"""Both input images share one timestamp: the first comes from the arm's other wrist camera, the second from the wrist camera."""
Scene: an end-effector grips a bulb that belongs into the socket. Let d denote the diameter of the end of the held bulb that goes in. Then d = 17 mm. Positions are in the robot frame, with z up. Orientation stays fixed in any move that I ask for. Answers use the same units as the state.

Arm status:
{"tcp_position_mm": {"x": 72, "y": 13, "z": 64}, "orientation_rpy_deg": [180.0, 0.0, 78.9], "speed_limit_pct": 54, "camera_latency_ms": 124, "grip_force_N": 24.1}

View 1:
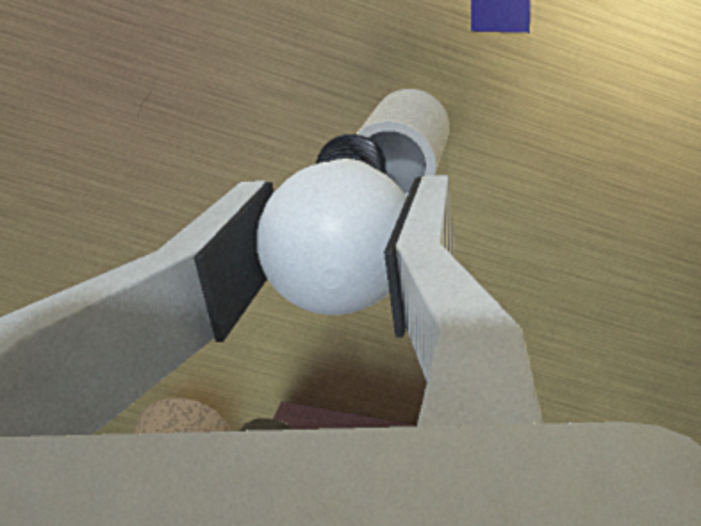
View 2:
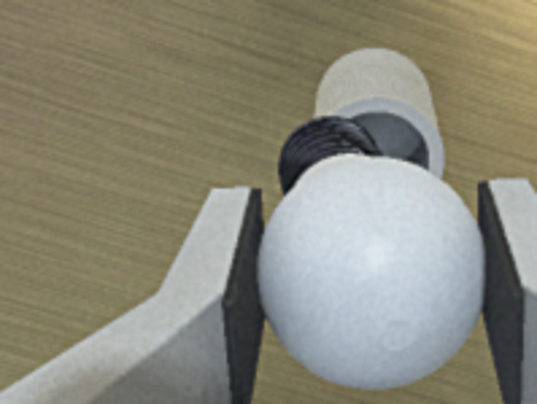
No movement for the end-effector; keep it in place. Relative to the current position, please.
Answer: {"x": 0, "y": 0, "z": 0}
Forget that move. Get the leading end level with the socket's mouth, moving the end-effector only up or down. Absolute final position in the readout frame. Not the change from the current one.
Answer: {"x": 72, "y": 13, "z": 58}
